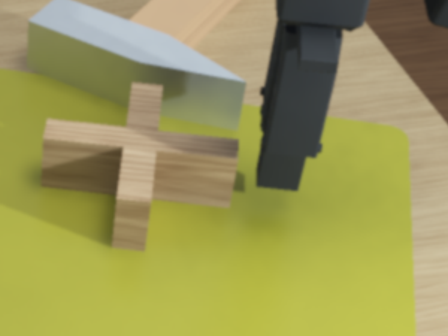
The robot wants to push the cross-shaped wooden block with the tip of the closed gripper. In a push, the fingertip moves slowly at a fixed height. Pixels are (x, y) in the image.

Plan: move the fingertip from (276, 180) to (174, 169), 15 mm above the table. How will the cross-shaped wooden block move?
It slides along with almost no turn.
